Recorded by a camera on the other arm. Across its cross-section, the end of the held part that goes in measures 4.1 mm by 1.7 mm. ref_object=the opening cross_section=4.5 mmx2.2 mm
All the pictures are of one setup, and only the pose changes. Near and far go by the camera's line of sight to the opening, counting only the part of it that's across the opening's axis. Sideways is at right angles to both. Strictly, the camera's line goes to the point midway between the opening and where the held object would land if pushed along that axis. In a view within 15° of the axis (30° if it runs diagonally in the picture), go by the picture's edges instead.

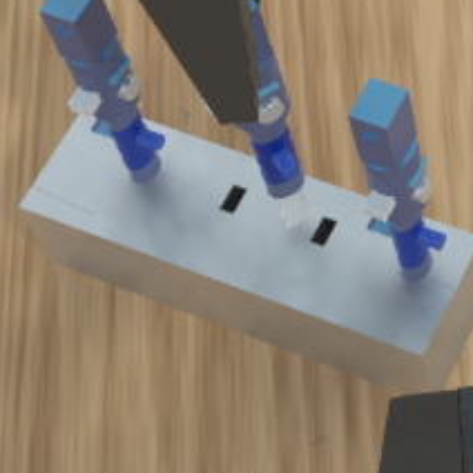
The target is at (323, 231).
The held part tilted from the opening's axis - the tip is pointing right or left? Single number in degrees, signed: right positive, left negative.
0

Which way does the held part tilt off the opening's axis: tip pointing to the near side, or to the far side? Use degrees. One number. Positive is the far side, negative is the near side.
0

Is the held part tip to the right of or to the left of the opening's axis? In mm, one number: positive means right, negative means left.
-3.2

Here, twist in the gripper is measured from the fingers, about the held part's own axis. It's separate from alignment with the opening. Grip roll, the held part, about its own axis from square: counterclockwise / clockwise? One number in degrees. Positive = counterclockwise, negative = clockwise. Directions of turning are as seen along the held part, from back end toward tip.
30

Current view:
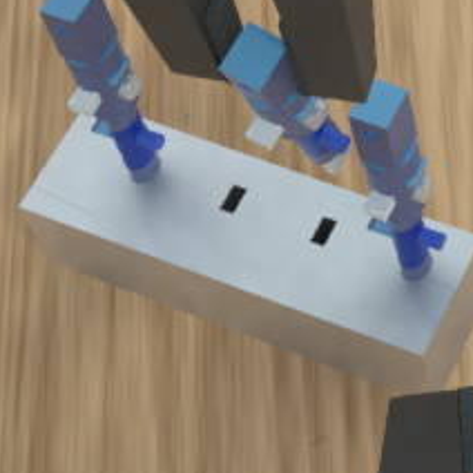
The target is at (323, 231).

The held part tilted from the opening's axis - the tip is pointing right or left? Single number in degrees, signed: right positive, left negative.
7

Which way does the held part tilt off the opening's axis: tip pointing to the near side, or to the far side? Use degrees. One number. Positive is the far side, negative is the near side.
18

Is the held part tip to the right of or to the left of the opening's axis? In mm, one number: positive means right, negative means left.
5.1

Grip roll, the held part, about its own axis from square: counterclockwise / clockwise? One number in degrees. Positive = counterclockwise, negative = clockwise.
-19

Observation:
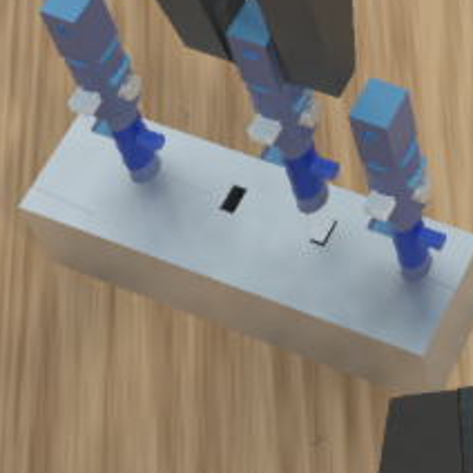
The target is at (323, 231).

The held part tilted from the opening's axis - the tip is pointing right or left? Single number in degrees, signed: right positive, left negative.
0

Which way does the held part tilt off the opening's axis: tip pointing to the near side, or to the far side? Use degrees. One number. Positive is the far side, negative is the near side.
0

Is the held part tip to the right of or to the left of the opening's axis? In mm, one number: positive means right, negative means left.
0.0

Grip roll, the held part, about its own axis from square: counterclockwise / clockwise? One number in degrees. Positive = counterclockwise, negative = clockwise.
0

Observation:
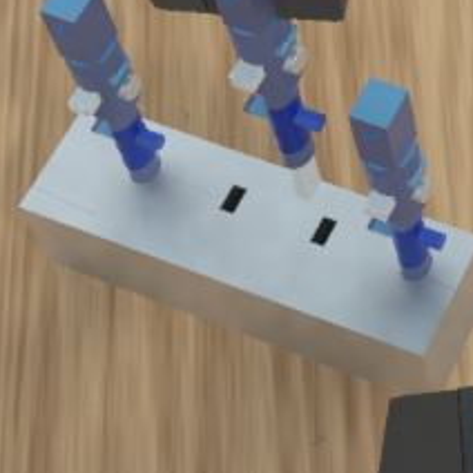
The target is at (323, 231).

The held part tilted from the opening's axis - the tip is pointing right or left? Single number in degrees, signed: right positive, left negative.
0

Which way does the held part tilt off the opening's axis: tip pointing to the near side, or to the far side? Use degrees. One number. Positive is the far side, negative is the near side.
0

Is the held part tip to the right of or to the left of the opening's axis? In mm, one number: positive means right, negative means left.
-0.1

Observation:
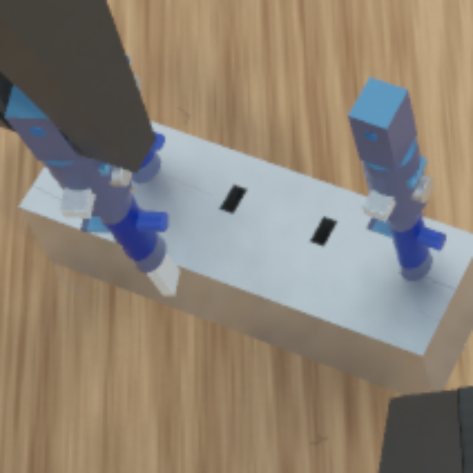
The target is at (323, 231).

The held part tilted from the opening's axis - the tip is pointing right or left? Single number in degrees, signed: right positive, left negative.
5

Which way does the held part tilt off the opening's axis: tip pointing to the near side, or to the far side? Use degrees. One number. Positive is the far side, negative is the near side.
2

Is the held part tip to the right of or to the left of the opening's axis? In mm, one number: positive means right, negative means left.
-23.6

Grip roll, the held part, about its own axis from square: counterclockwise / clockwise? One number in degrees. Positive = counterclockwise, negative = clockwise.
17

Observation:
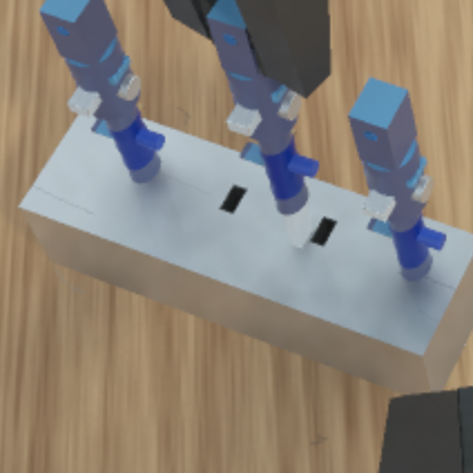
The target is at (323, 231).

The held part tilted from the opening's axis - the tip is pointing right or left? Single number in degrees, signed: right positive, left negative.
-2

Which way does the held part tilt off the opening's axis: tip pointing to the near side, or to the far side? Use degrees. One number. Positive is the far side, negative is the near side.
-3

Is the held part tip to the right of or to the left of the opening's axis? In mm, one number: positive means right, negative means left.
-3.3

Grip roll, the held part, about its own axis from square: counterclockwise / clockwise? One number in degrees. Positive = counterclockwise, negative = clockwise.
14

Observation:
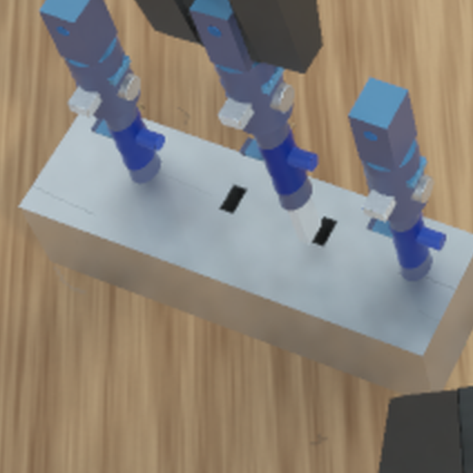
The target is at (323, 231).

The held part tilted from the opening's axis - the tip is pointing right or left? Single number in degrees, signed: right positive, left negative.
2

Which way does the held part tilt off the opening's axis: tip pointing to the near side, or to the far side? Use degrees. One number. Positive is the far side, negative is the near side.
-5

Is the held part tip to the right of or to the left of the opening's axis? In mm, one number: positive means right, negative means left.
-1.9

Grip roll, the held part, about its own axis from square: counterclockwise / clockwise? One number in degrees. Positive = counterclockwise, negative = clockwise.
0

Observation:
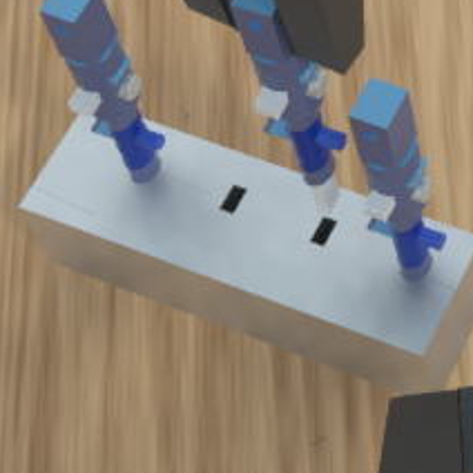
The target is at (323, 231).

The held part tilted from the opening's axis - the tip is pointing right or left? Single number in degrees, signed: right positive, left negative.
0

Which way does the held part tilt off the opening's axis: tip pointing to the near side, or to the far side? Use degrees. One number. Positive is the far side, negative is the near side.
2

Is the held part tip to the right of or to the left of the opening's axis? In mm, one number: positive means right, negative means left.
2.2
